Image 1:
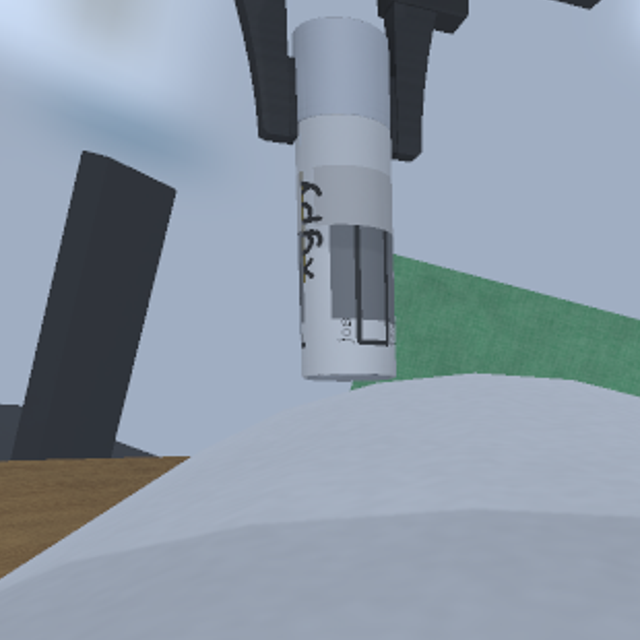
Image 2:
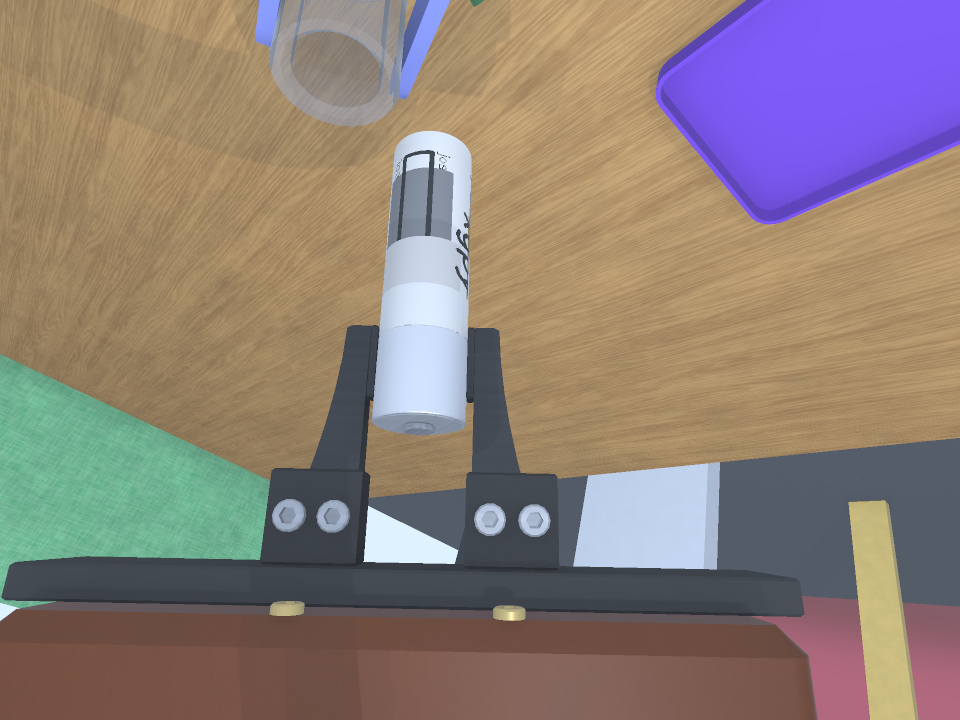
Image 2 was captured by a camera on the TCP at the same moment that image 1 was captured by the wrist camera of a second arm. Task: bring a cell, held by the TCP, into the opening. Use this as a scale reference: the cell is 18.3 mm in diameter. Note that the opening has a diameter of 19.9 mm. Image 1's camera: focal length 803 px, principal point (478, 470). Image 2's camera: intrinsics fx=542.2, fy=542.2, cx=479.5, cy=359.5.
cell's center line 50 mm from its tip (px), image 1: (342, 119)
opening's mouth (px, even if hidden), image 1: (475, 430)
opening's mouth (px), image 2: (336, 78)

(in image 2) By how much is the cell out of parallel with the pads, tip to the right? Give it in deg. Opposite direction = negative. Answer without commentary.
0

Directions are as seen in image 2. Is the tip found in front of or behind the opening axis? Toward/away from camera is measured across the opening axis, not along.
behind

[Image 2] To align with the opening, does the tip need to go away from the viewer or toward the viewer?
toward
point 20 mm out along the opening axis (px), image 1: (474, 326)
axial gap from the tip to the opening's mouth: 10.5 mm
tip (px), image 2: (433, 158)
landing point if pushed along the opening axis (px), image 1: (350, 432)
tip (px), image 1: (349, 378)
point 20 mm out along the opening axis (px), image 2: (326, 149)
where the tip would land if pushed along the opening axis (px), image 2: (435, 124)

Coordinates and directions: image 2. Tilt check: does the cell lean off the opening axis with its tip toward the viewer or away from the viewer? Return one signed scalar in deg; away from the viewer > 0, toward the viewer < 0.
0
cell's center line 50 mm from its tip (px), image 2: (422, 354)

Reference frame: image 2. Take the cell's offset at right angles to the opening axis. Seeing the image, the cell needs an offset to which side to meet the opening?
The left

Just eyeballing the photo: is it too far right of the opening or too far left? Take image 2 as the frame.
It's too far right.

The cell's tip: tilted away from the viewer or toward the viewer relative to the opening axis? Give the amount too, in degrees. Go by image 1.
0°

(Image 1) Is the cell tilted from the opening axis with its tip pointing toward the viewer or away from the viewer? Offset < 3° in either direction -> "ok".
ok

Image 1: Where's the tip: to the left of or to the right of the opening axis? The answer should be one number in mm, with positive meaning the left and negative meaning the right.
24.4
